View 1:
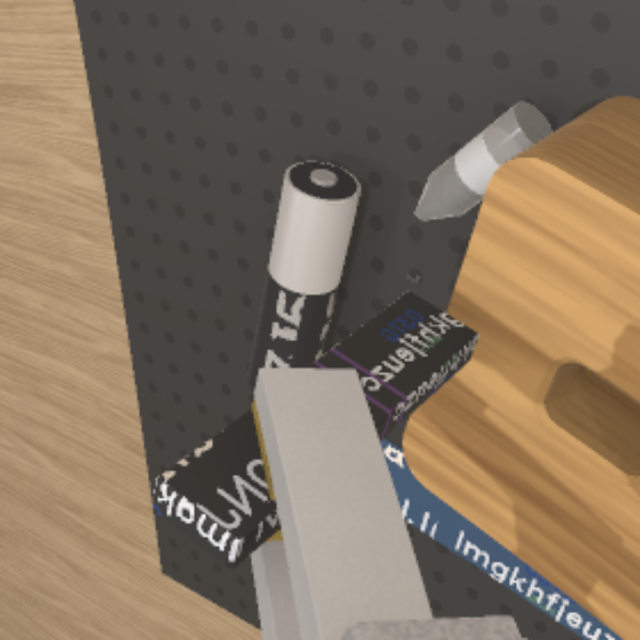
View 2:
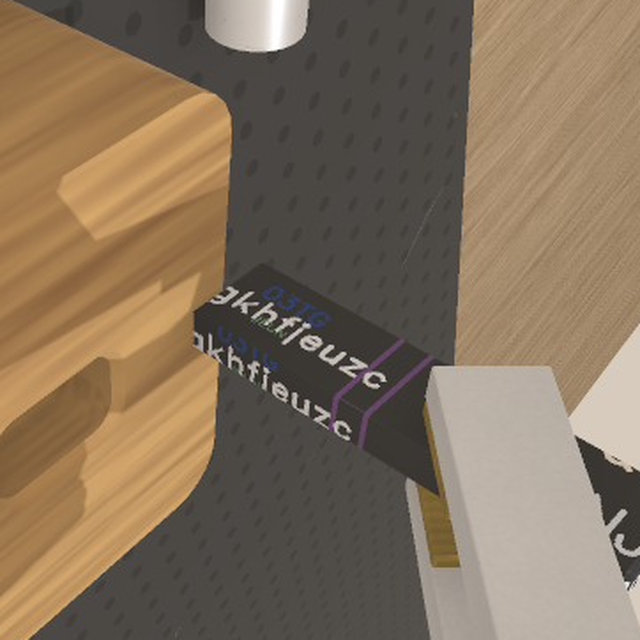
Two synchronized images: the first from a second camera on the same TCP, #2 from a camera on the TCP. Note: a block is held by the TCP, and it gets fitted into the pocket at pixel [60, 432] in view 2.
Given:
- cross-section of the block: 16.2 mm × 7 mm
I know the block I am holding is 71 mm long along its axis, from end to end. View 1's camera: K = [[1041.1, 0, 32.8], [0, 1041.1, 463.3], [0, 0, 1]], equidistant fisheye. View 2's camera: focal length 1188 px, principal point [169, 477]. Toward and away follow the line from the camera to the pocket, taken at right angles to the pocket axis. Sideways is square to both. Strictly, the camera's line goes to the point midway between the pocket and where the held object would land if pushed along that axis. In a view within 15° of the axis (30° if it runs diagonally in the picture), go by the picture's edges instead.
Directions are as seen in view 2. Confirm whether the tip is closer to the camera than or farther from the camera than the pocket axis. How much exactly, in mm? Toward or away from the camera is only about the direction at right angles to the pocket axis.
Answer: 20.9 mm farther
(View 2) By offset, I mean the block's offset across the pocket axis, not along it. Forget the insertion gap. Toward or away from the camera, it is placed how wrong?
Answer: Too far away from the camera
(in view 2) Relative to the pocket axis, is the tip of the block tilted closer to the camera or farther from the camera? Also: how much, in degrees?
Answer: 1 degree farther
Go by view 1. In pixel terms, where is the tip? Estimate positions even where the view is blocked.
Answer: [440, 324]
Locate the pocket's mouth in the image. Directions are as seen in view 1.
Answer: [600, 423]
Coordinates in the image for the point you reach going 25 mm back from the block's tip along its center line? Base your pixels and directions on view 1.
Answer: [368, 383]
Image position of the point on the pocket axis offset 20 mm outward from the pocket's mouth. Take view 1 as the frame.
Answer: [551, 479]
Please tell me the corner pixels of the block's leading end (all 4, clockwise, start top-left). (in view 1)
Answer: [412, 293], [477, 333], [469, 355], [405, 315]
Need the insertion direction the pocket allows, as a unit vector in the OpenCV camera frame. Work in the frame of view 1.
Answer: [0.76, -0.48, 0.45]
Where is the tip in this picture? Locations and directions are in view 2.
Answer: [224, 301]
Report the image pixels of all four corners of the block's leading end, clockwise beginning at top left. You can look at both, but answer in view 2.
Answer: [192, 310], [256, 264], [254, 292], [192, 338]
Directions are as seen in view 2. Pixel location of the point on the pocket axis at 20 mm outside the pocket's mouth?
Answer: [171, 506]
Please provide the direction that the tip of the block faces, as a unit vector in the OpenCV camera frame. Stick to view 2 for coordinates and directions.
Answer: [-0.74, -0.51, 0.44]
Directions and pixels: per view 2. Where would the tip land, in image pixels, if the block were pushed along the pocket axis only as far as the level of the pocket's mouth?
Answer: [222, 300]
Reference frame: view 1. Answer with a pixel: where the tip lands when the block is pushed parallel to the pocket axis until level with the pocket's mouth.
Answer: [441, 323]
